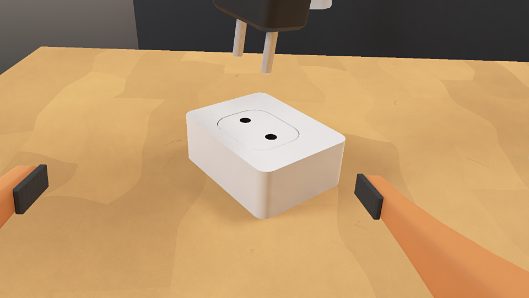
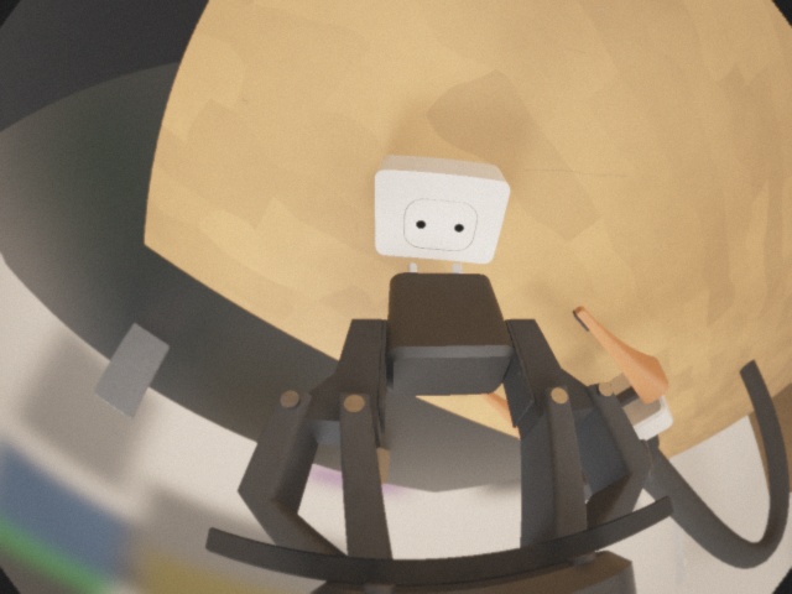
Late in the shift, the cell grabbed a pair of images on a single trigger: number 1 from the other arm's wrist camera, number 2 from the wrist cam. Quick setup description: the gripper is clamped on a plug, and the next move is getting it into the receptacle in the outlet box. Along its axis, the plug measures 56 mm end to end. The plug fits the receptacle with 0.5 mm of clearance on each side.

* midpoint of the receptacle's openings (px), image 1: [257, 128]
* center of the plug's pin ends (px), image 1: [251, 63]
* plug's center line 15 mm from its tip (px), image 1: [256, 28]
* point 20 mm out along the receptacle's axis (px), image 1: [259, 86]
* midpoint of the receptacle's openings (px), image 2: [440, 226]
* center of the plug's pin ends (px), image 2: [434, 266]
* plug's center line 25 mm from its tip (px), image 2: [440, 306]
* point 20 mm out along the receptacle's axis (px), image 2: [441, 249]
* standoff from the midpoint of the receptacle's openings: 29.7 mm
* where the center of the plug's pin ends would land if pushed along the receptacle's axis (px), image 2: [433, 229]
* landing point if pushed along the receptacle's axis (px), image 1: [249, 127]
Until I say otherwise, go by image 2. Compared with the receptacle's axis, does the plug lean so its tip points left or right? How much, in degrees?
5° left
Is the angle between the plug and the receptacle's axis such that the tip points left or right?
left
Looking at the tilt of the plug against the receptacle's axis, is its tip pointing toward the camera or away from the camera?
away
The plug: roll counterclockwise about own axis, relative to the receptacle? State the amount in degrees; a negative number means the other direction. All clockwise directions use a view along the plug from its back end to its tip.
2
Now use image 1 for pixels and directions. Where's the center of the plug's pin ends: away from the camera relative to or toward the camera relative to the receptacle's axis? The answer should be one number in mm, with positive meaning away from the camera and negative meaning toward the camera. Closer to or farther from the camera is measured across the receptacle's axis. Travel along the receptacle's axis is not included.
0.8
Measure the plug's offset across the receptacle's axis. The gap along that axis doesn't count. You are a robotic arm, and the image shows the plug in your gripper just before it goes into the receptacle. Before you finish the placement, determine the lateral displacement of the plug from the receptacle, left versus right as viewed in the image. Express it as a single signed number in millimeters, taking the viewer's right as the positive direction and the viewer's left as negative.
-3.7 mm
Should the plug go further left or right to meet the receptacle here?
right
